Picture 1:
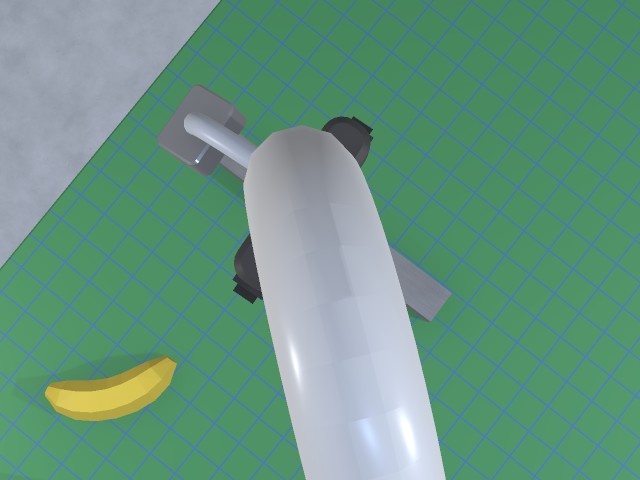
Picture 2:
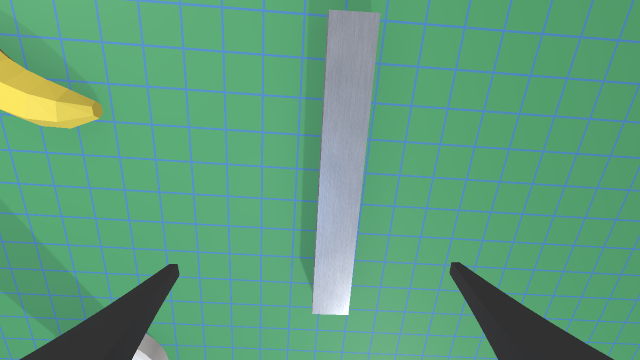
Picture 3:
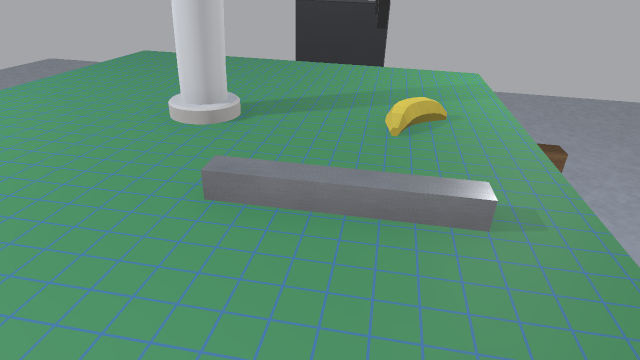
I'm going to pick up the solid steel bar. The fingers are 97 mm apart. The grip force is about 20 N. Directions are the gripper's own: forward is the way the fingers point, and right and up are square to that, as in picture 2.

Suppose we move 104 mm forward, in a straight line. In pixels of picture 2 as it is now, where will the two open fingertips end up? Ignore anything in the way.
(241, 171) and (388, 171)

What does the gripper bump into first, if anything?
Nothing
